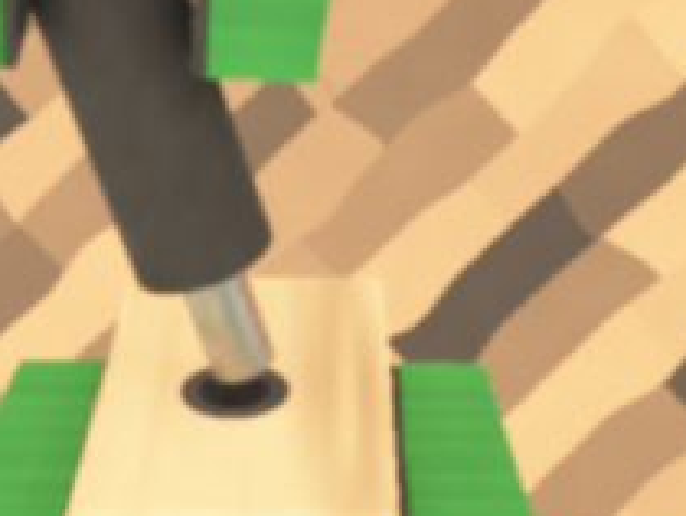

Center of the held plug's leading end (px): (246, 371)
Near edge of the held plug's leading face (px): (247, 382)
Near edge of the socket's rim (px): (235, 409)
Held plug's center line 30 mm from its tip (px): (125, 42)
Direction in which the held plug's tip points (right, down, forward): [0.29, 0.89, 0.34]
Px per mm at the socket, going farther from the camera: 6.2
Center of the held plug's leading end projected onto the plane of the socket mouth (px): (247, 395)
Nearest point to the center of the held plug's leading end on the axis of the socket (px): (234, 365)
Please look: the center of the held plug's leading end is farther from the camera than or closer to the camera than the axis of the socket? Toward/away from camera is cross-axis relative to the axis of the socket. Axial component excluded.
Closer
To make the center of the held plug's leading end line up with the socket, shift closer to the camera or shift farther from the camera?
Farther
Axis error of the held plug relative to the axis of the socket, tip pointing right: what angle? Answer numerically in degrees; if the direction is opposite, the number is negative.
17
